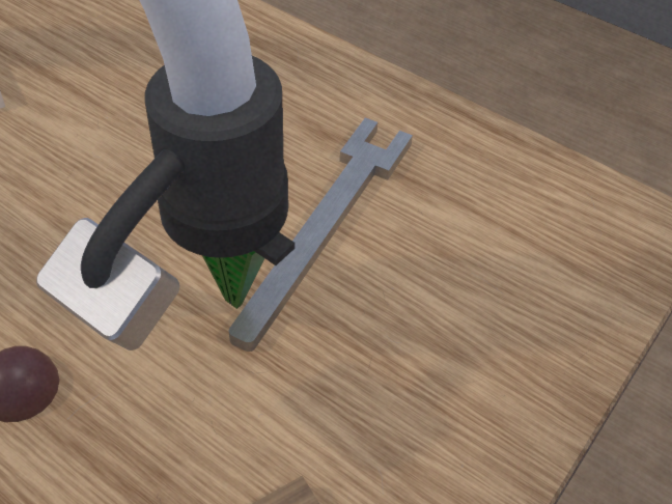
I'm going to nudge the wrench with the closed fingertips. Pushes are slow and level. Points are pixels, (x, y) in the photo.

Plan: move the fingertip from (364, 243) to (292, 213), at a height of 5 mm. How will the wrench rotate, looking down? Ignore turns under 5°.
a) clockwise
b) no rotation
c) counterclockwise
a
